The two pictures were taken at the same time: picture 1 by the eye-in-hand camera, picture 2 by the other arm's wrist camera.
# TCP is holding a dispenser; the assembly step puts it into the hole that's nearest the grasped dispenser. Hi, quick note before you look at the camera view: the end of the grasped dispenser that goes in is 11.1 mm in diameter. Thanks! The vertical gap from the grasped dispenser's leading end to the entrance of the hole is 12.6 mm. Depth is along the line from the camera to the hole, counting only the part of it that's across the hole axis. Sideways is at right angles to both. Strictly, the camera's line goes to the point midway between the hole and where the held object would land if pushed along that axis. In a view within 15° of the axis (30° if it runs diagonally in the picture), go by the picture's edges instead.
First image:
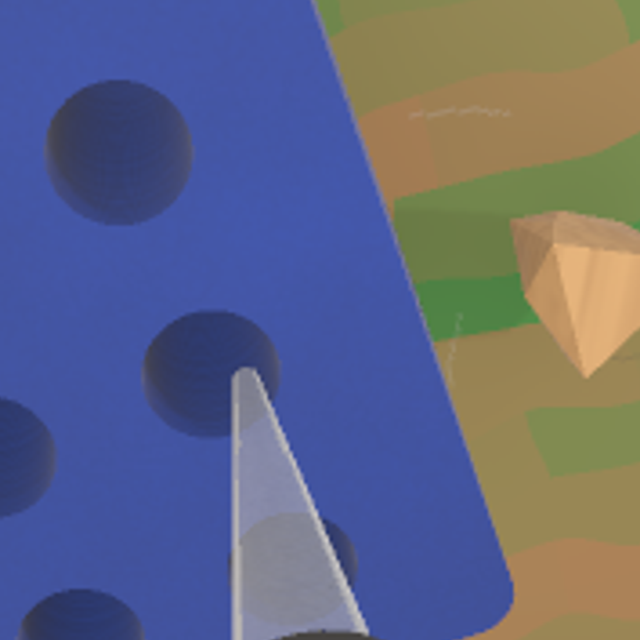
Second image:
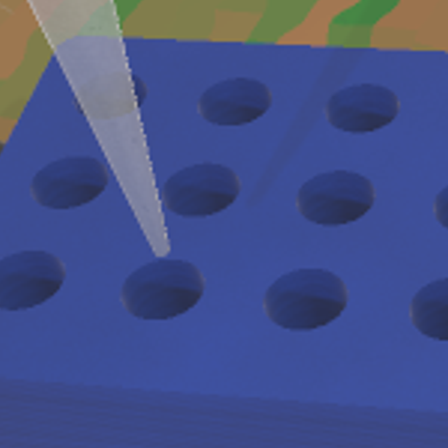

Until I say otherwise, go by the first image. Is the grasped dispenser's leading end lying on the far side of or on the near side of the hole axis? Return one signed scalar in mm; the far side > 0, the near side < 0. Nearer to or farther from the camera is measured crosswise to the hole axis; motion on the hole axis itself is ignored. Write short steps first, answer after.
The first image: tip at (245, 379), hole at (211, 375)
The second image: tip at (162, 251), hole at (162, 289)
Let g be the gap along the axis, d the offset away from the first image's camera, and s the offset to the right in the first image
s ≈ 3.1 mm
In the first image it looks 0.7 mm out along the axis: 0.43 g + 0.9 d - 0.02 s = 0.7
In the second image it looks 5.2 mm out along the axis: 0.73 g + 0.47 d - 0.5 s = 5.2
Solving: g = 12.6 mm, d = -5.2 mm
So: -5.2
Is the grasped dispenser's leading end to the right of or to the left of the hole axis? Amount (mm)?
3.1 mm right
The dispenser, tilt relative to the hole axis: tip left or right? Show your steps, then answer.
Tip at (245, 379)
30 mm back along its center line: (281, 555)
If it were straight, that would be at (271, 555)
The difference has a component of 10.6 px right
At about 13.47 px/mm, that's 10.6 / 13.47 = 0.8 mm
Its tail end leans asin(0.8 / 30) = 2° that way, so its tip points left
So: left
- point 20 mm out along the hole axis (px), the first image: (222, 477)
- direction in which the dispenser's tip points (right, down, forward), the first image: [-0.07, -0.55, 0.83]
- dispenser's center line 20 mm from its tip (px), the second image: (124, 145)
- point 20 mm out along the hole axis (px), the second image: (129, 191)
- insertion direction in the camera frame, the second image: [0.05, 0.61, 0.79]
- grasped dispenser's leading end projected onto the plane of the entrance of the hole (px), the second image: (182, 310)
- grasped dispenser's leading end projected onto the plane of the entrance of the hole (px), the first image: (237, 319)
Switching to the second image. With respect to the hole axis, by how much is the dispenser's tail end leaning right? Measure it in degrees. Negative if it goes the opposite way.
-1
